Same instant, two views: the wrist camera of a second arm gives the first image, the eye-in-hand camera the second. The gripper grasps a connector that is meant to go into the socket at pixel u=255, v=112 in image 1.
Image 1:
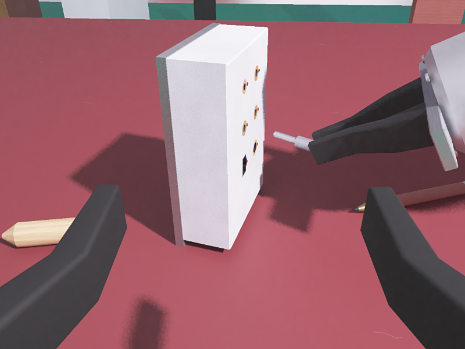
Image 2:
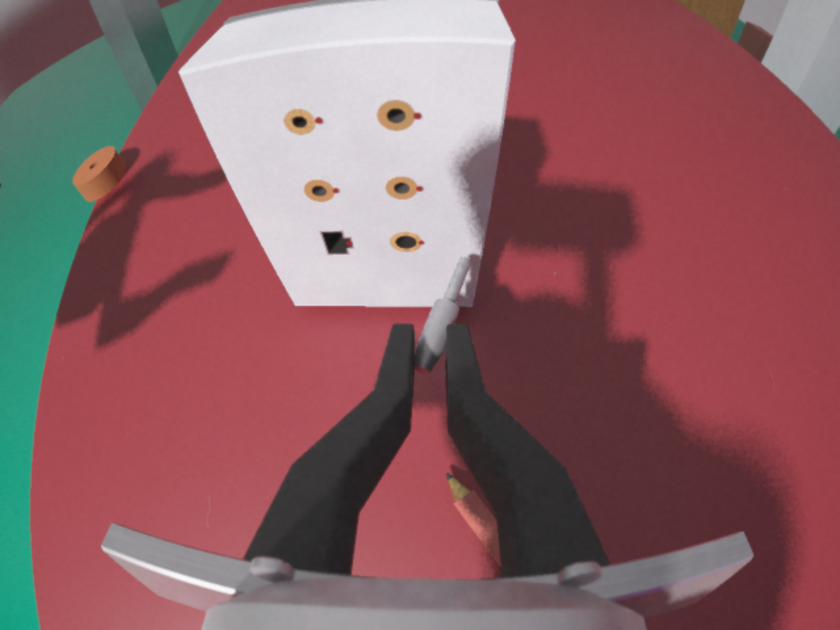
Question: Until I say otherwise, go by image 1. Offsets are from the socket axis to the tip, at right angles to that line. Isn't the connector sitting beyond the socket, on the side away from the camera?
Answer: Yes

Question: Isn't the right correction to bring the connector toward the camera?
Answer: Yes

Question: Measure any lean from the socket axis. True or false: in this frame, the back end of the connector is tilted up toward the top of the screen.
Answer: False

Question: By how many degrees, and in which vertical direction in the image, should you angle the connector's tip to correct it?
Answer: 9° down

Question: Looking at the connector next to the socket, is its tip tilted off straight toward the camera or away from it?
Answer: Its tip is tilted off away from the camera.

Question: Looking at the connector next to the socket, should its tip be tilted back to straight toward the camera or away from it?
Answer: Its tip should be tilted back toward the camera.

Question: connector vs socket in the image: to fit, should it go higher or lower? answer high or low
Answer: high

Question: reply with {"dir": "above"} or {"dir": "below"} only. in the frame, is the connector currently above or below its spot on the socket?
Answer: {"dir": "below"}
